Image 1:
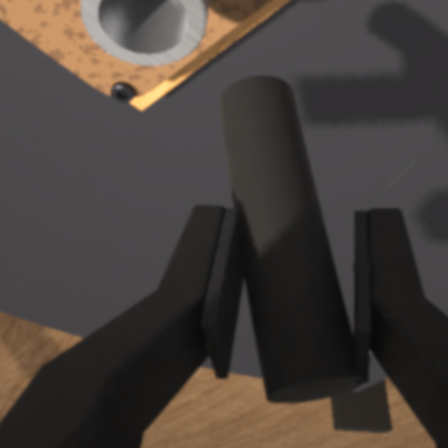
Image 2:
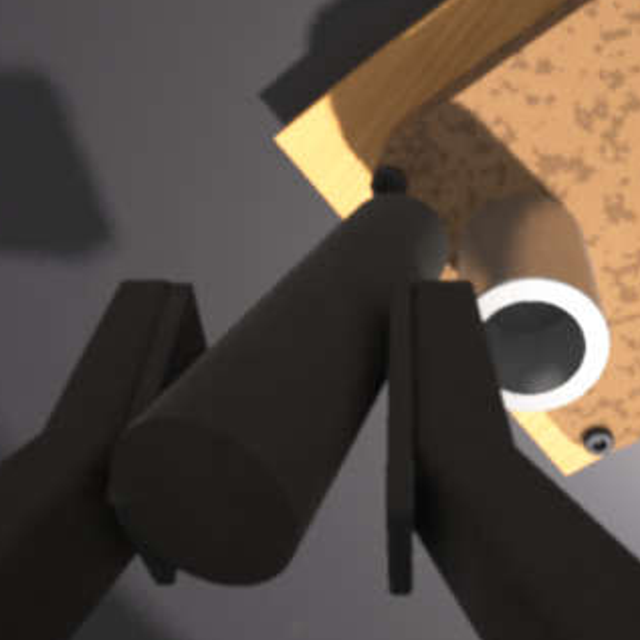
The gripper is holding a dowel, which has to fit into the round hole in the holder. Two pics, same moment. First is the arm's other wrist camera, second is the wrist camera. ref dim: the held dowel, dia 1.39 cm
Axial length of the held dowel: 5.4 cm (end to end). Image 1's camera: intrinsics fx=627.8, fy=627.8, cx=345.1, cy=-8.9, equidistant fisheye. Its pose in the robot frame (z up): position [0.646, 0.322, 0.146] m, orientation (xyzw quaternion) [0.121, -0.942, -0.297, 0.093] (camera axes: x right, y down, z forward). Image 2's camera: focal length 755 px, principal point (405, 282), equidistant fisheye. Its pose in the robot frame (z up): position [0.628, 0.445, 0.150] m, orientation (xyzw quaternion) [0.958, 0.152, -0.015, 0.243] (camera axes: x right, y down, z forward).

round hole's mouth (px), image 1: (142, 19)
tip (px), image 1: (256, 100)
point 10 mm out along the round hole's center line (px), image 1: (133, 57)
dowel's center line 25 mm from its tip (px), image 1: (279, 218)
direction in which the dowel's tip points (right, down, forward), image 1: [-0.23, -0.65, 0.73]
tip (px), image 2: (395, 246)
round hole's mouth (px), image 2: (530, 349)
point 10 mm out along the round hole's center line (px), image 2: (533, 390)
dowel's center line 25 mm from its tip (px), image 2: (333, 328)
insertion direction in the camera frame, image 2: [0.10, -0.46, 0.88]
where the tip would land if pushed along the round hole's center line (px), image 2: (399, 232)
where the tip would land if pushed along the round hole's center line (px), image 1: (256, 84)
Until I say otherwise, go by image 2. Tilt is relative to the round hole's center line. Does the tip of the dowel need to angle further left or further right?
Further left
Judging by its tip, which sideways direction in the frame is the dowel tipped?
Right
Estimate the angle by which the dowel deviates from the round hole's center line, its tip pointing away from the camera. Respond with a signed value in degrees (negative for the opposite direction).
5.6
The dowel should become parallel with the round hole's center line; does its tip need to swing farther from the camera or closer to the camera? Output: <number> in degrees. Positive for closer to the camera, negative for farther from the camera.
5.6
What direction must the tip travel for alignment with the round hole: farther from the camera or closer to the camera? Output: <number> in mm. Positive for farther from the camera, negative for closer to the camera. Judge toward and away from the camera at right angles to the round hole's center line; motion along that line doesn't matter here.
16.7
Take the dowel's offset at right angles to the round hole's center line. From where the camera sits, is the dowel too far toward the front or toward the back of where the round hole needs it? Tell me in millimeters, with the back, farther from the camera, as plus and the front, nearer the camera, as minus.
-16.7 mm
